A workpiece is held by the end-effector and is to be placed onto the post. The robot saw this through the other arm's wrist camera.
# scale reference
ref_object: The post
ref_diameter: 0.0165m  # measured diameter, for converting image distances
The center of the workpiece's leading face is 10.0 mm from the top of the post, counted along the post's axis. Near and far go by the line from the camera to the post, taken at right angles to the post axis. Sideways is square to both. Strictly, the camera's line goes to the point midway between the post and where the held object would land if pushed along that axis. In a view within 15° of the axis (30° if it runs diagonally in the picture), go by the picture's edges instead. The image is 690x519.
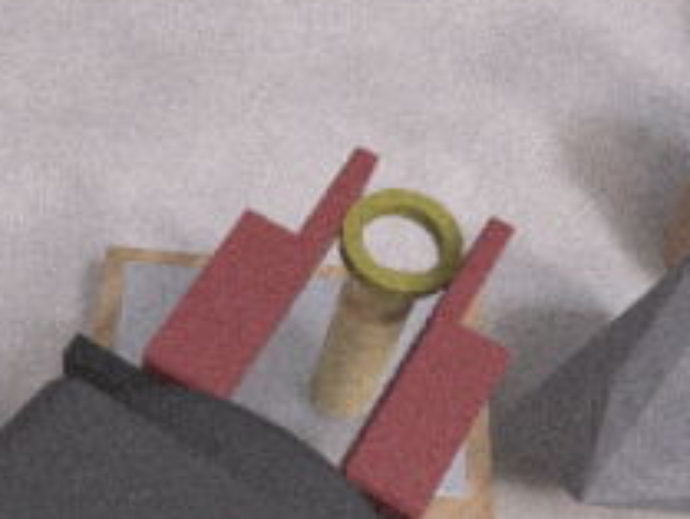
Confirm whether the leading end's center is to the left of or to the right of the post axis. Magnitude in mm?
1 mm right
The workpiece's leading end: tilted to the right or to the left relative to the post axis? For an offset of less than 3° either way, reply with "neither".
Left
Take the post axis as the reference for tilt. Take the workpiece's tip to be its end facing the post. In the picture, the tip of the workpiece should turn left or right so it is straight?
right
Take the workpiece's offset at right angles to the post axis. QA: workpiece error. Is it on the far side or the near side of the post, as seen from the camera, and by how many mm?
Far side, 4 mm
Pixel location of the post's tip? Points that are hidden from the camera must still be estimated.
[379, 289]
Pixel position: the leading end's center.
[397, 250]
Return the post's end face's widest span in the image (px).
57
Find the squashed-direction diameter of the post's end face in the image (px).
45
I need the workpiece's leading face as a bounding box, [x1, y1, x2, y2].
[337, 200, 456, 301]
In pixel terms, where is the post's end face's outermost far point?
[387, 269]
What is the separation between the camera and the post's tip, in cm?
24.0 cm
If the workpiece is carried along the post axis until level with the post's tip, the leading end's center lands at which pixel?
[386, 278]
